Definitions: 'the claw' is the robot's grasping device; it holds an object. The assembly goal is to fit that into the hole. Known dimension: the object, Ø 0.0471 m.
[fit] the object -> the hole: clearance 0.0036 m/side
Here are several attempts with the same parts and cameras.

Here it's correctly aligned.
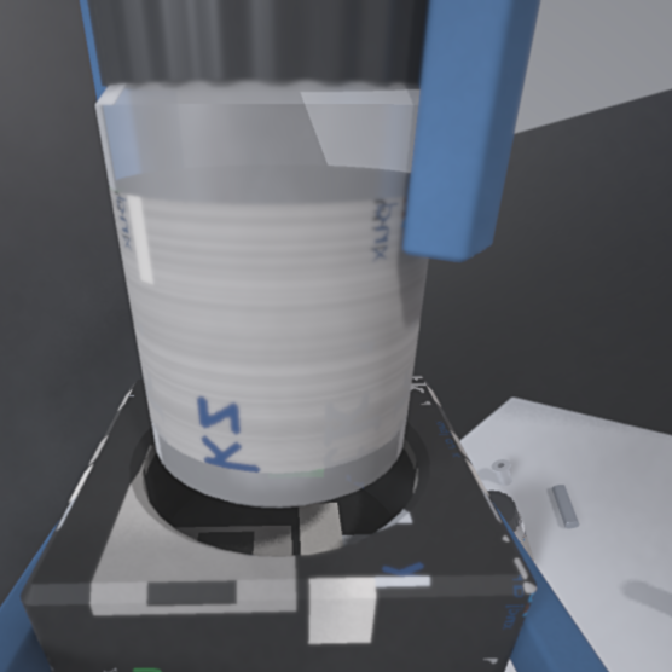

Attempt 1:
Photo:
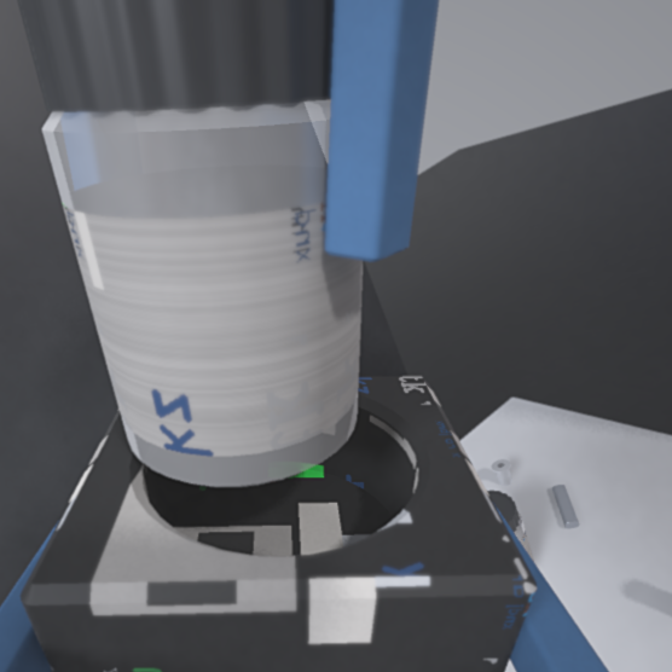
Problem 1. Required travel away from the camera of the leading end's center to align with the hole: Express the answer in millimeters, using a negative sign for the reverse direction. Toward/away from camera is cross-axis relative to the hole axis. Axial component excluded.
-8.6
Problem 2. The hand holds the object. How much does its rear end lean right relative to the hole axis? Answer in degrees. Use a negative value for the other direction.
-2.3
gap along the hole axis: 1.7 mm

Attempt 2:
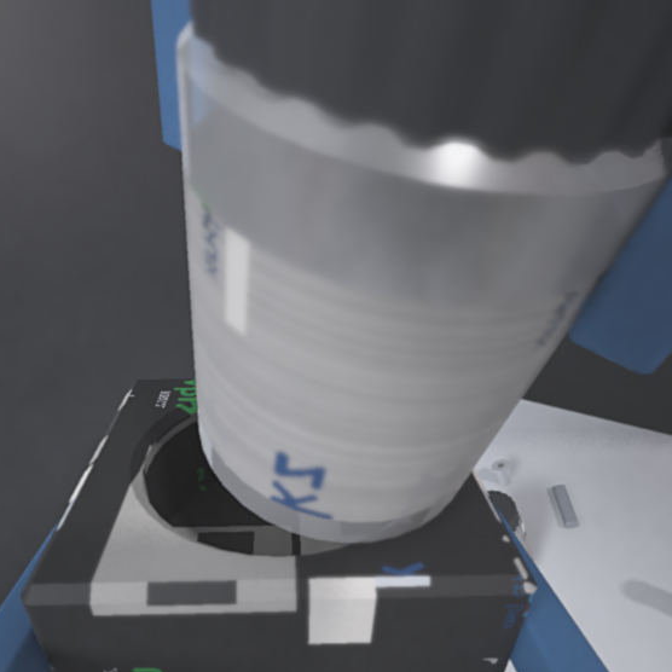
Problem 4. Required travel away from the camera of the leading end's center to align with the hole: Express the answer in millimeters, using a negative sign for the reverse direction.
+6.5
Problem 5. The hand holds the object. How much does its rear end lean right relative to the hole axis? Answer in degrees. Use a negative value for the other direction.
+6.8
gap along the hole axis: 9.3 mm

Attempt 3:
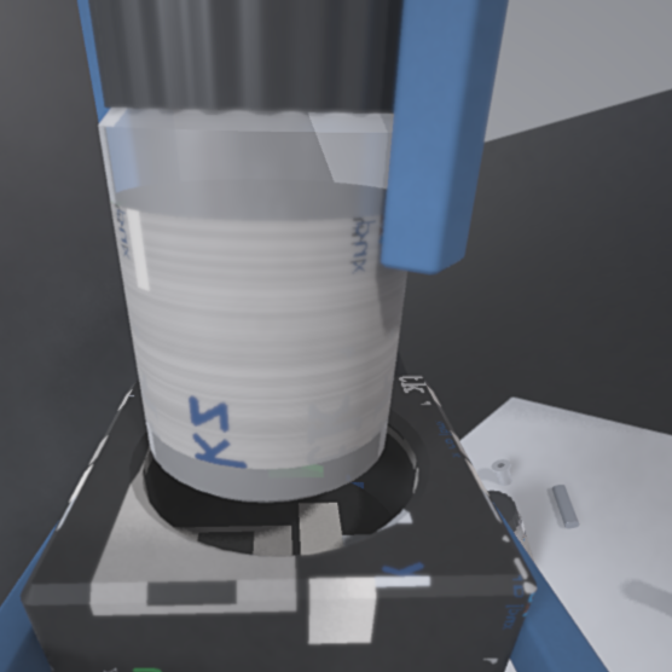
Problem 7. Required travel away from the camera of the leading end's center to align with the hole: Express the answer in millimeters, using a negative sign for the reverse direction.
-4.3
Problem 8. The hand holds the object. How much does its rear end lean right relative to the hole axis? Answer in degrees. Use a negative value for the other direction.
+1.0
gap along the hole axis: 0.6 mm

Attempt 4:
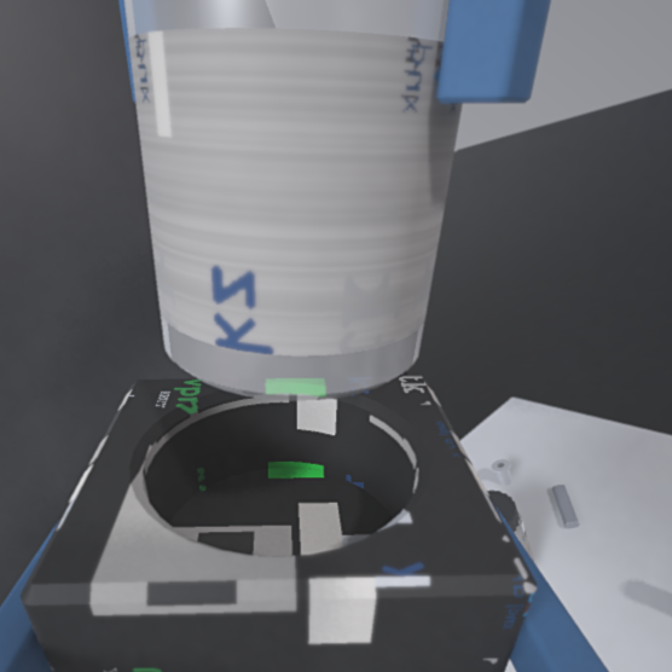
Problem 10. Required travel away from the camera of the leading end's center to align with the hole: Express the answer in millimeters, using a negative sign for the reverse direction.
-6.8
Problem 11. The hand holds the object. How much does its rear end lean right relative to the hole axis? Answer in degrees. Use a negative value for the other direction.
+1.8
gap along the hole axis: 19.1 mm

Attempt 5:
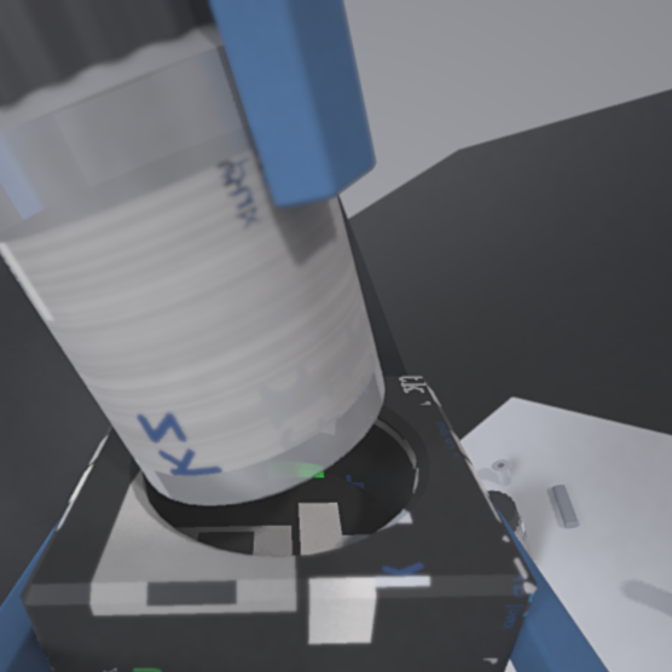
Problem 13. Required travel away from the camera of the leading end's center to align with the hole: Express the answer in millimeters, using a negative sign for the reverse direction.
+0.8
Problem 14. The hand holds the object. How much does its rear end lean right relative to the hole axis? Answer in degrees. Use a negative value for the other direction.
-18.1
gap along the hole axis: 6.9 mm

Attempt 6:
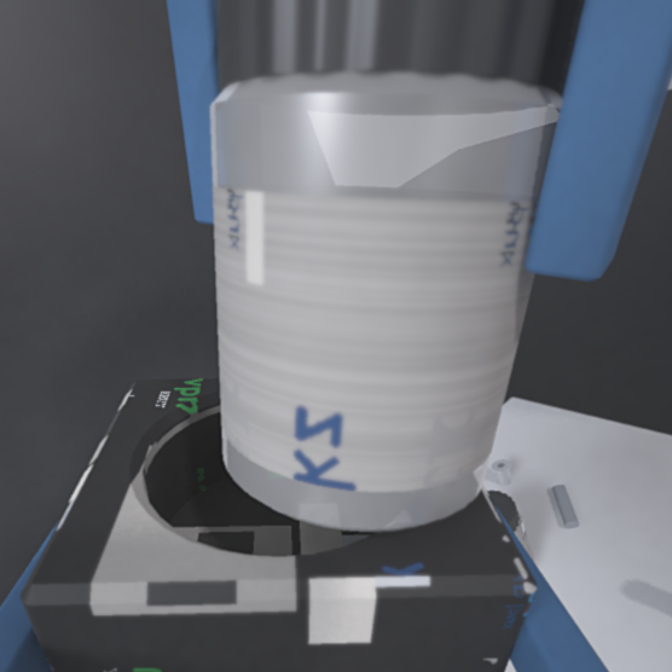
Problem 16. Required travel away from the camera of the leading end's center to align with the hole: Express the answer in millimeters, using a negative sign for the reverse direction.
+5.8
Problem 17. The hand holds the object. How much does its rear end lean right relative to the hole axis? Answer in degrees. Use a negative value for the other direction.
+1.6
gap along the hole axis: 2.2 mm
